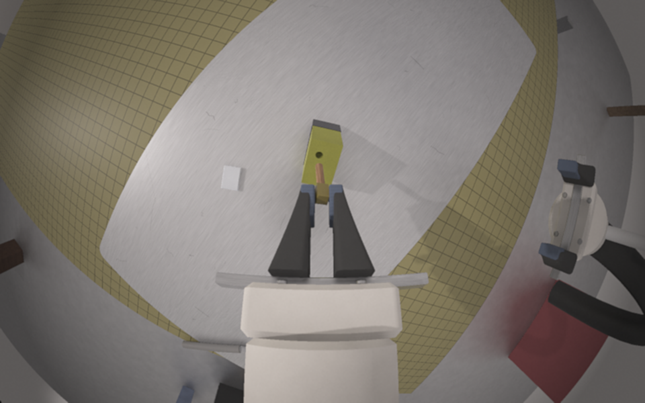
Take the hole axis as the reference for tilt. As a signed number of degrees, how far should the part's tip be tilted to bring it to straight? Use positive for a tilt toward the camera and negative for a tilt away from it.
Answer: -5°
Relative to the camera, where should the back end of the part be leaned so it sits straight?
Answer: Toward the camera
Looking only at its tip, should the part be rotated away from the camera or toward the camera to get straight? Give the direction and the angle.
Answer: Away from the camera, 5°
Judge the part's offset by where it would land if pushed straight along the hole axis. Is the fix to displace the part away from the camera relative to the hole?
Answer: No
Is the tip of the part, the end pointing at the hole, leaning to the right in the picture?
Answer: No
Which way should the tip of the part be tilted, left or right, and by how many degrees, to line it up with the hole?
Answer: Right, 4 degrees
